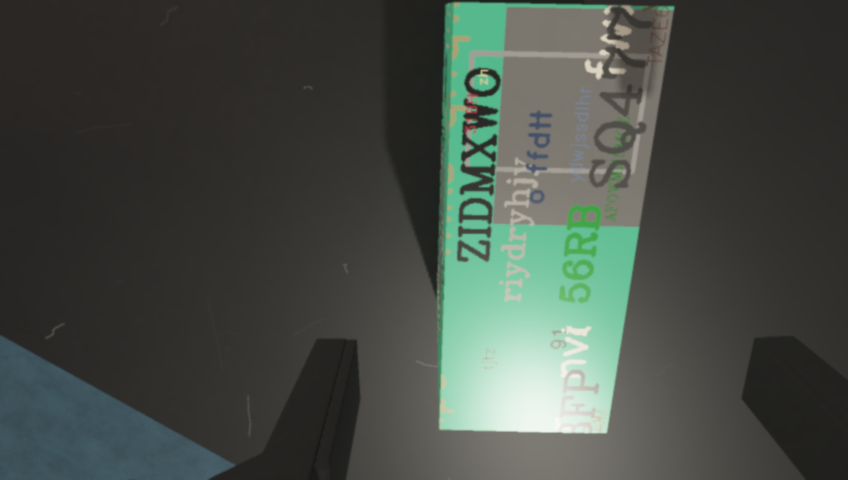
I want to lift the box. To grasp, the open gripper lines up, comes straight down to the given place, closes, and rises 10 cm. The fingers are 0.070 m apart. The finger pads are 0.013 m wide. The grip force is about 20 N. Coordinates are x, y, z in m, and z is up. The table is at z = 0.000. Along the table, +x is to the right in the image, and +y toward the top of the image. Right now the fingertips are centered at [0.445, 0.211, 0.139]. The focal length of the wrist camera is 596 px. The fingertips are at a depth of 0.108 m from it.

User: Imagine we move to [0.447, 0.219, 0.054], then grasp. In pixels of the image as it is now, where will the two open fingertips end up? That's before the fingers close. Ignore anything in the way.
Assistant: [396, 192] and [622, 190]

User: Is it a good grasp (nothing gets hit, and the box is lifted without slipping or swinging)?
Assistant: Yes

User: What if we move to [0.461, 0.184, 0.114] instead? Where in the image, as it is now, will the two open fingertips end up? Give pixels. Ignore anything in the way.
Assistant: [440, 407] and [736, 406]

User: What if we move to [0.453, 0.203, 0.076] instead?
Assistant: [413, 271] and [660, 269]
